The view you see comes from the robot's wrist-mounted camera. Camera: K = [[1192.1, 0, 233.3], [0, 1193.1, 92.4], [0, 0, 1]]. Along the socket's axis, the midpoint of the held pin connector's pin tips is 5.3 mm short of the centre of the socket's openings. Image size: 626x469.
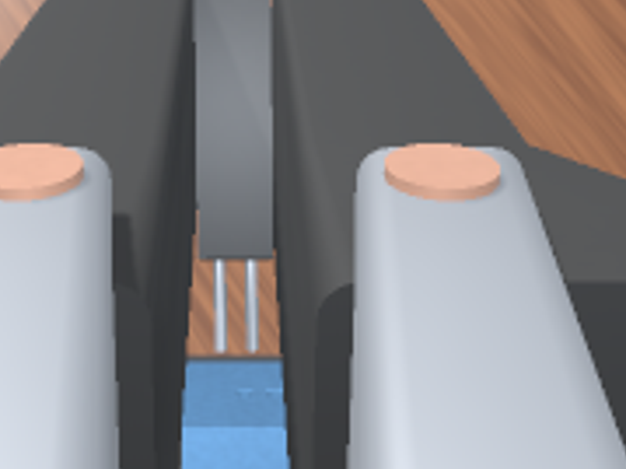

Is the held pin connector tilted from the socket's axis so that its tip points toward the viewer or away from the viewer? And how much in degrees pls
toward, 18°
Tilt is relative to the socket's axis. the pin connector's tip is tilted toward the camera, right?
yes
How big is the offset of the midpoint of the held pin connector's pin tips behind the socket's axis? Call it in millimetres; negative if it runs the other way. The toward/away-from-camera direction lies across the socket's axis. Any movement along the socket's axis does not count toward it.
-2.2
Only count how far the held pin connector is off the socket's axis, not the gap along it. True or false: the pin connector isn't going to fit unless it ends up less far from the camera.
False
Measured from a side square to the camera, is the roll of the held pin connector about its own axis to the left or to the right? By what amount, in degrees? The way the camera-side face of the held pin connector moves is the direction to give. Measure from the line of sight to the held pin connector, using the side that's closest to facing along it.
Hard to tell from this view: probably between 17° left and 19° right. I'd look again from closer, or from another side.
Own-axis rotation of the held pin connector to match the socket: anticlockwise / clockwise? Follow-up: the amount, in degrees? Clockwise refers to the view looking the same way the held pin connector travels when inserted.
Can't tell exactly from this view: somewhere between 30° clockwise and 7° anticlockwise. I'd look again from closer, or from another side.
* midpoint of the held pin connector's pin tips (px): [236, 349]
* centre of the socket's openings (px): [259, 393]
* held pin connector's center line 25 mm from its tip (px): [233, 41]
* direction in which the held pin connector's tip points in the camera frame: [0.01, 1.00, -0.01]
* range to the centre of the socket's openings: 10.3 cm
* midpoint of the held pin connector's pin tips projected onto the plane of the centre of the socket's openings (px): [236, 407]
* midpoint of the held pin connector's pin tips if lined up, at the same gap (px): [260, 336]
